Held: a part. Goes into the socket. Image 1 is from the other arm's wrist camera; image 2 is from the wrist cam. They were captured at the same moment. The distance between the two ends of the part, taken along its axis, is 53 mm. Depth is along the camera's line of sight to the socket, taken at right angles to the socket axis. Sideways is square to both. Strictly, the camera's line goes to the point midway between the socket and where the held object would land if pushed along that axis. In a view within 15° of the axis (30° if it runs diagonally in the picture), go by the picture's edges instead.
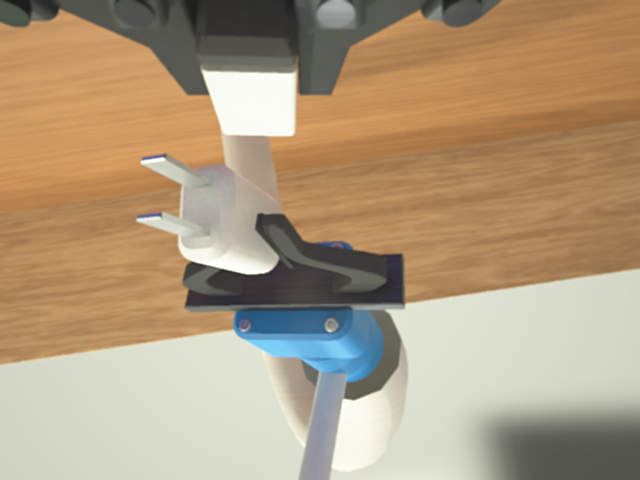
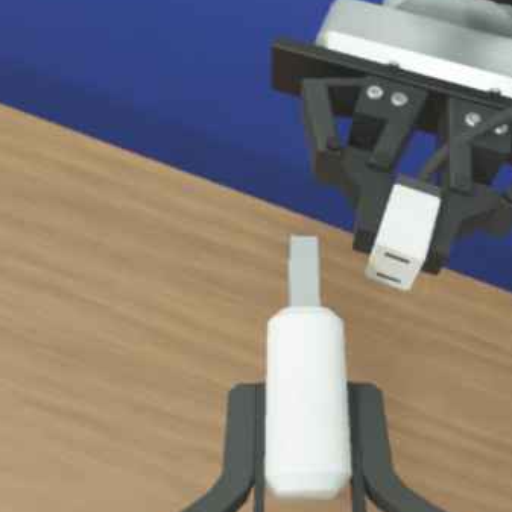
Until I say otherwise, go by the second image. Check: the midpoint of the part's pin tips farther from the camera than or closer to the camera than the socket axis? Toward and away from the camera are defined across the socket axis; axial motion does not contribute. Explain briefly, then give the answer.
The second image: tip at [302, 247], socket at [392, 268]
The first image: tip at [150, 186], socket at [260, 84]
Let g be the gap along the axis, d the offset away from the second image's camera, and s the offset to the right in the second image
s ≈ -23.8 mm
In the second image it looks 2.2 mm out along the axis: 0.89 g + 0.46 d + 0.04 s = 2.2
In the first image it looks 17.7 mm out along the axis: 0.53 g - 0.84 d + 0.09 s = 17.7
Solving: g = 11.9 mm, d = -16.1 mm
=> closer
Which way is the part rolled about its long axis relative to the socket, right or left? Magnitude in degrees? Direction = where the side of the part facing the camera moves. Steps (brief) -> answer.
Across its tip, its midline runs from [289, 247] to [315, 248]
Matched to the socket, that would run from [289, 247] to [315, 248]
So it's rolled about 0°
=> 0°
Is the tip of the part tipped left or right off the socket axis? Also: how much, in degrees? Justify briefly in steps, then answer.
Tip at [302, 247]
50 mm back along its center line: [306, 479]
If it were straight, that would be at [213, 461]
The difference has a component of 93.4 px right
At about 5.13 px/mm, that's 93.4 / 5.13 = 18.2 mm
Its rear end leans asin(18.2 / 50) = 21° that way, so its tip points left
=> left, 21°
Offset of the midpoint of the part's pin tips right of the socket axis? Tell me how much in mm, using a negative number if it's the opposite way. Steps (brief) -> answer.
Tip at [302, 247], socket at [392, 268]
Gap along the axis ≈ 11.8 mm
Pushed straight in, it lands at [318, 209]
Its miss has a component of 89.8 px left
Scale that way ≈ 3.77 px/mm
Offset = 89.8 / 3.77 = 23.8 mm
=> -23.8
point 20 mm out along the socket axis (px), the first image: [266, 132]
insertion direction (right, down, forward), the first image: [0.04, -0.21, -0.98]
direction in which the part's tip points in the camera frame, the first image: [-0.32, -0.19, -0.93]
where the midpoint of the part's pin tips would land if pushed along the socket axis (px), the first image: [128, 165]
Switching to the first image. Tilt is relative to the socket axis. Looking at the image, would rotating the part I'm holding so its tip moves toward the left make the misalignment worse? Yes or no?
Yes
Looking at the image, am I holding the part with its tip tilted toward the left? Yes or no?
Yes
